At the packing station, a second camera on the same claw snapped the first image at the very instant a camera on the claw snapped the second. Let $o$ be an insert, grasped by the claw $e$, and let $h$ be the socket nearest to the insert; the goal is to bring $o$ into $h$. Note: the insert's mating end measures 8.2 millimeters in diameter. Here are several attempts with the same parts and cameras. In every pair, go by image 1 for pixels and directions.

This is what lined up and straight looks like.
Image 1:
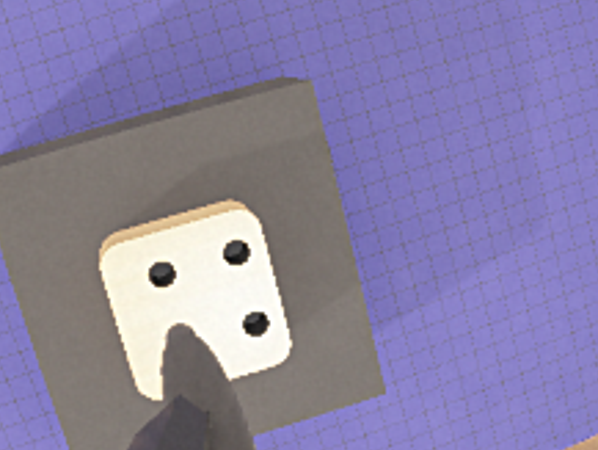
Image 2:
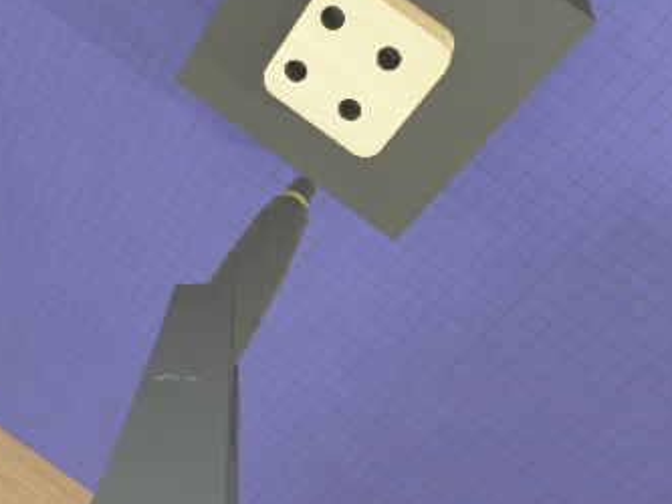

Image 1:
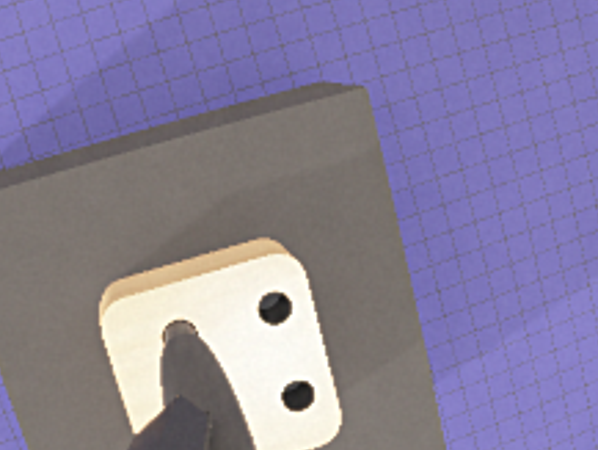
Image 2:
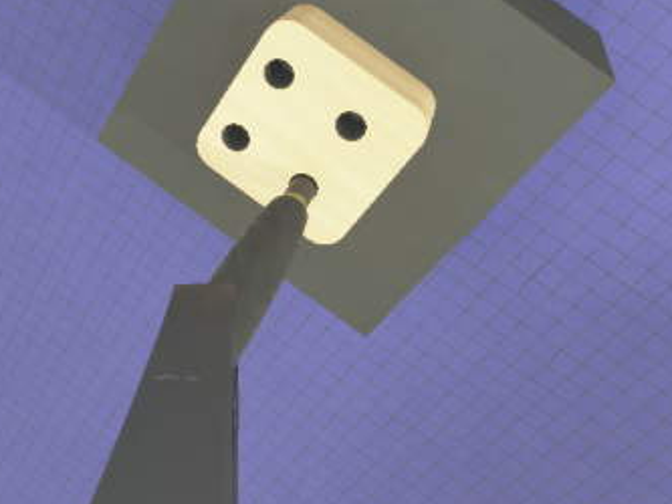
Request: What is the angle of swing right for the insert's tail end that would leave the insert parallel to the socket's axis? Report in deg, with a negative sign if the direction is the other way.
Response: 0
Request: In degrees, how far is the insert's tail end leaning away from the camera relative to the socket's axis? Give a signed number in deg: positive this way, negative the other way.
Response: 0
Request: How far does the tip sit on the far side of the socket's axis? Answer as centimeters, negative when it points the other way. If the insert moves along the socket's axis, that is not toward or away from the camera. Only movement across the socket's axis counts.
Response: -0.02
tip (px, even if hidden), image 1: [179, 337]
